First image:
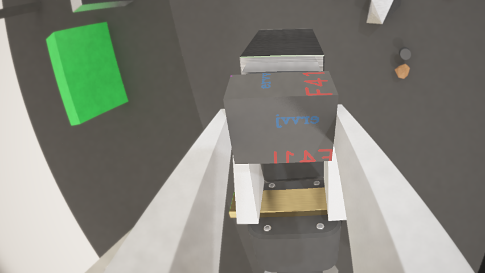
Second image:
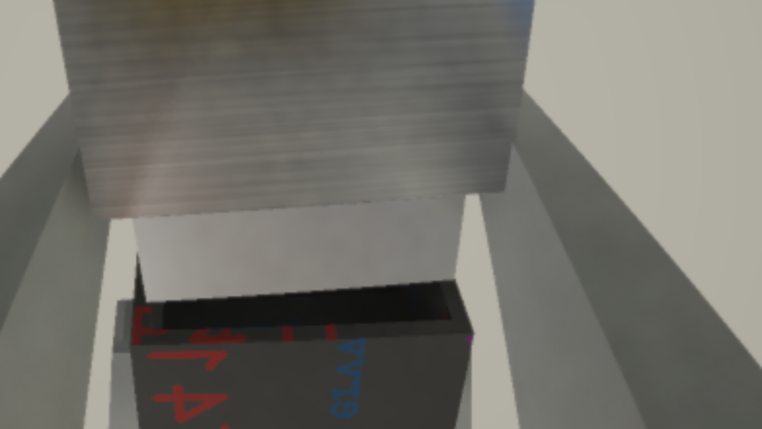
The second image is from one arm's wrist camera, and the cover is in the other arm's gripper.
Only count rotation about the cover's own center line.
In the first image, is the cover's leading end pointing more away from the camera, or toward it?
away
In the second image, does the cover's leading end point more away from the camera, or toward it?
toward
